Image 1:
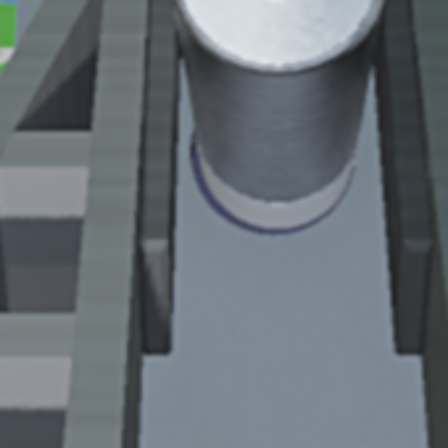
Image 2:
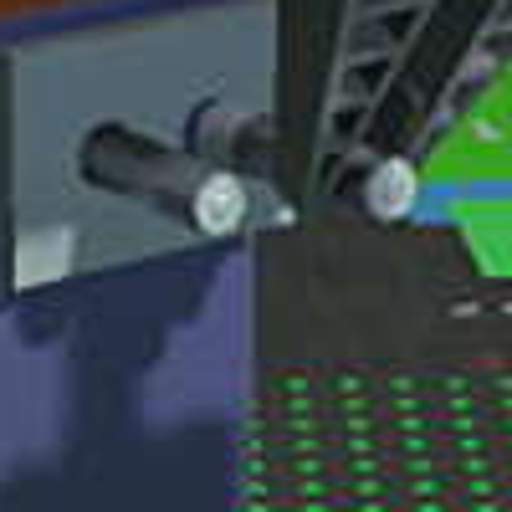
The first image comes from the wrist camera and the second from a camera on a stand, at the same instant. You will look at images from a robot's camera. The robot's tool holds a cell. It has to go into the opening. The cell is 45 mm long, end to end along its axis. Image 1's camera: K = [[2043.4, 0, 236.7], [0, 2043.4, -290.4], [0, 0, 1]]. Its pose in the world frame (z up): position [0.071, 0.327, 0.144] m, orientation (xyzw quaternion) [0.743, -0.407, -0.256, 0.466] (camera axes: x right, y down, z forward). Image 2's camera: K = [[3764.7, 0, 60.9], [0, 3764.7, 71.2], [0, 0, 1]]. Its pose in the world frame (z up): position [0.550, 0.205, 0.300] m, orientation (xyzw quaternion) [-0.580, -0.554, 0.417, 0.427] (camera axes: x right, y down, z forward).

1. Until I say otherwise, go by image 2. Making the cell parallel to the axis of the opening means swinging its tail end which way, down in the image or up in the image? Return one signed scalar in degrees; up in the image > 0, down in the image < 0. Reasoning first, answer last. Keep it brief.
Tip at (218, 132)
30 mm back along its center line: (334, 170)
If it were straight, that would be at (332, 178)
The difference has a component of 8.3 px up in the image
At about 6.28 px/mm, that's 8.3 / 6.28 = 1.3 mm
Its tail end leans asin(1.3 / 30) = 2° that way, so its tip points down in the image
Answer: -2
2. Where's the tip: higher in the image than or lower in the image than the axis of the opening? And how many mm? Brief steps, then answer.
Tip at (218, 132), opening at (208, 131)
Gap along the axis ≈ 3.1 mm
Pushed straight in, it lands at (207, 128)
Its miss has a component of 2.9 px up in the image
Scale that way ≈ 6.02 px/mm
Offset = 2.9 / 6.02 = 0.5 mm
Answer: Higher, 0.5 mm
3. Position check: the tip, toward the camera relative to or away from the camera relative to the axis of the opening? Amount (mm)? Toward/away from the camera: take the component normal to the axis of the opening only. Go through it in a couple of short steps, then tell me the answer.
Image 2: tip at (218, 132), opening at (208, 131)
Image 1: tip at (277, 150), opening at (272, 151)
Let g be the gap along the axis, d the offset away from image 2's camera, and s the offset downward in image 2
s ≈ -0.5 mm
In image 2 it looks 1.6 mm out along the axis: 0.65 g + 0.76 d = 1.6
In image 1 it looks 0.3 mm across the axis (right is positive): -0.92 d + 0.4 s = 0.3
Solving: g = 3.1 mm, d = -0.5 mm
Answer: Toward, 0.5 mm
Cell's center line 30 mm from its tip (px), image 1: (277, 38)
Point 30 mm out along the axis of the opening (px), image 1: (281, 21)
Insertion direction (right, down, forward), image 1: [0.00, 0.43, 0.90]
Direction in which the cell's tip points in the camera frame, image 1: [0.02, 0.40, 0.92]
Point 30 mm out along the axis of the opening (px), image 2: (321, 177)
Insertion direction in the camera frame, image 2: [-0.57, -0.23, 0.79]
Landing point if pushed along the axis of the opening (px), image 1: (276, 160)
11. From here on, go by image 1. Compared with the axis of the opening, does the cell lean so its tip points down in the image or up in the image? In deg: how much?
Up, 2°
